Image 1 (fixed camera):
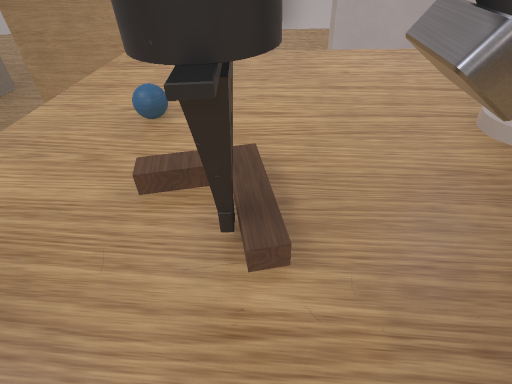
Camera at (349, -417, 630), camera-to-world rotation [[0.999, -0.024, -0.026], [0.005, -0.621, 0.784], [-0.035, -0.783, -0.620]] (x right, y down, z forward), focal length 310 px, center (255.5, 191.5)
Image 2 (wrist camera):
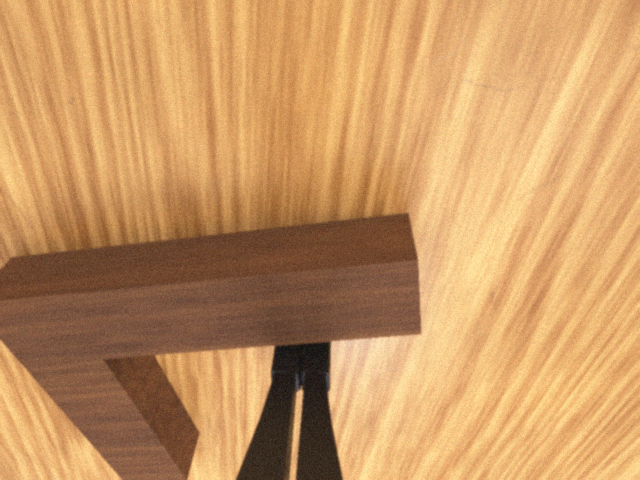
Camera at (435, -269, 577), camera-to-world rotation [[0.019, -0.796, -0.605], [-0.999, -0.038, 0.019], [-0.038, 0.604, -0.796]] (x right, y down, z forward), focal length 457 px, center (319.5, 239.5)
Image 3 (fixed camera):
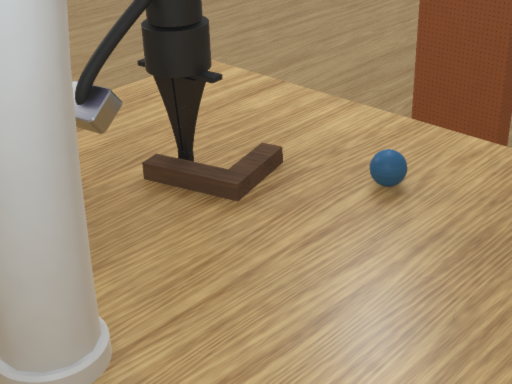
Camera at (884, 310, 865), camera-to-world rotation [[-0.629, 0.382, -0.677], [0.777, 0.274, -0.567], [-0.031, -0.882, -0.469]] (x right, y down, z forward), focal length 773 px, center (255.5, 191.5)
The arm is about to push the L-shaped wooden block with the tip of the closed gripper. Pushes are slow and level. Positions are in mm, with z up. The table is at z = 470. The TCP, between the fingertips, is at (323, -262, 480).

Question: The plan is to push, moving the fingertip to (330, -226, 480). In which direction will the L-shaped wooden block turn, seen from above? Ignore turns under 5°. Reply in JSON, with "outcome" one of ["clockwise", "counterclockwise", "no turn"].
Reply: {"outcome": "counterclockwise"}

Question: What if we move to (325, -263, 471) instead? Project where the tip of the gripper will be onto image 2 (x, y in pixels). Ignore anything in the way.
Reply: (307, 312)

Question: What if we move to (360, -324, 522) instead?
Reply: (605, 386)
